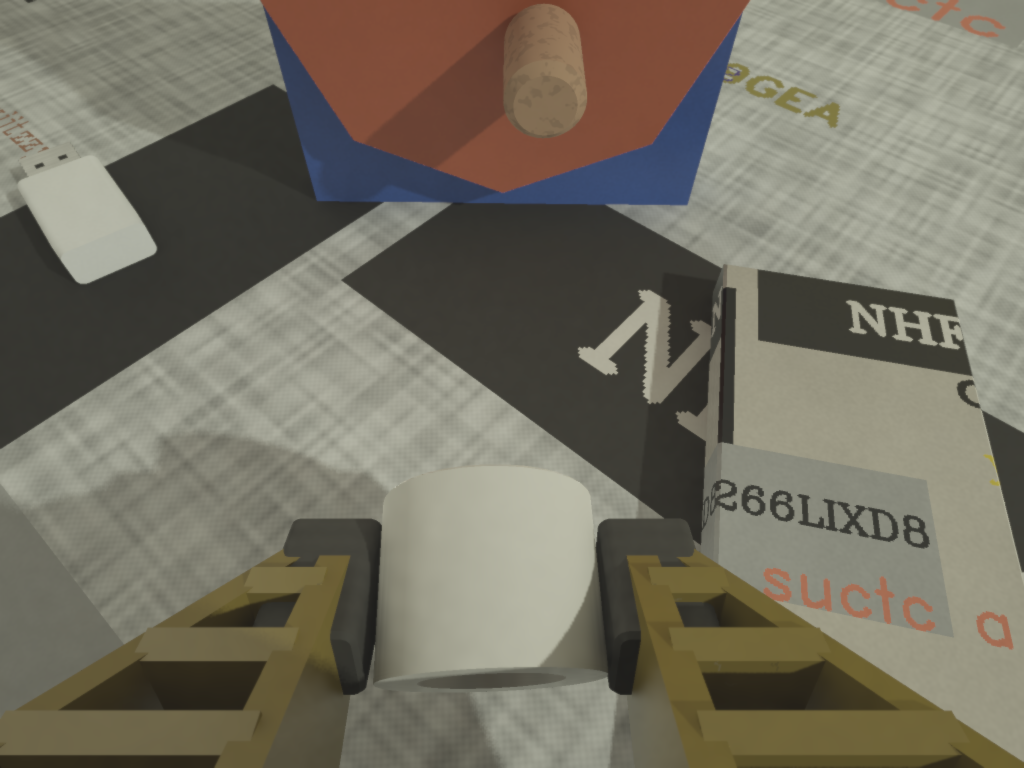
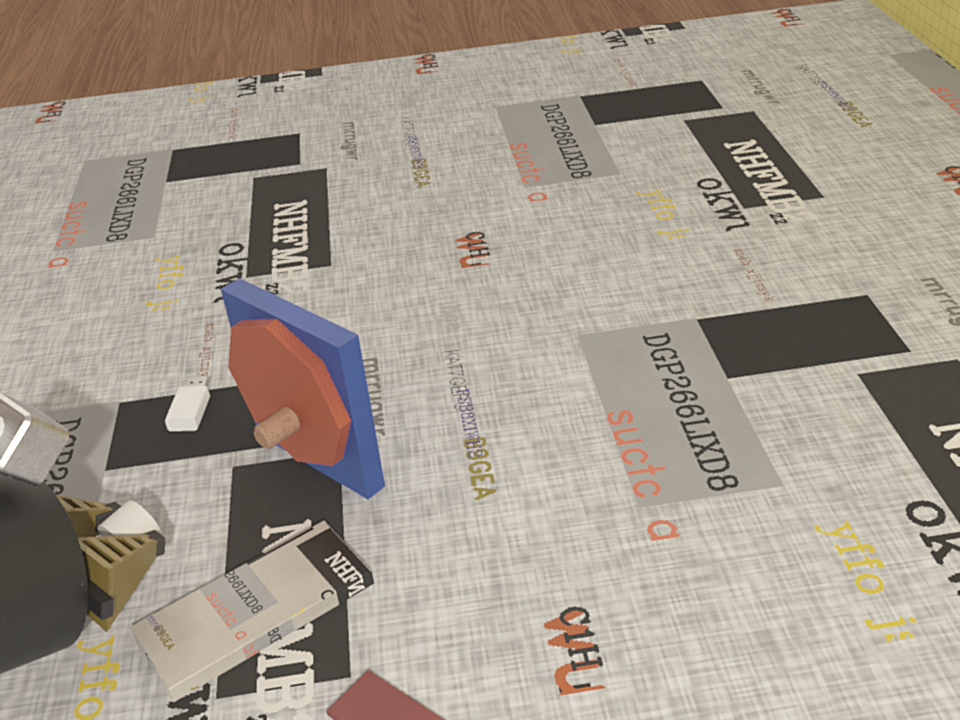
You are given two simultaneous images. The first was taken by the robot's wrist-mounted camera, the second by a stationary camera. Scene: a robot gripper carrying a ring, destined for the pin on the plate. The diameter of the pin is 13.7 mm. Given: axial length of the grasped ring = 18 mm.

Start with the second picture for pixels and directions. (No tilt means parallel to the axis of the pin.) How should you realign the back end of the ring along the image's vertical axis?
Tilt it up
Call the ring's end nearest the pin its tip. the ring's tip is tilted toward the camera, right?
yes
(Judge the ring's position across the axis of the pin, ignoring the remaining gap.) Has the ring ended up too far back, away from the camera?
Yes
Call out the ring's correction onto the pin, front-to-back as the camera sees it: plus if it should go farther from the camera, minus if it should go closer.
-10.7 mm
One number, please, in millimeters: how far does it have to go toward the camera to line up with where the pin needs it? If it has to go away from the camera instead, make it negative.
+10.7 mm
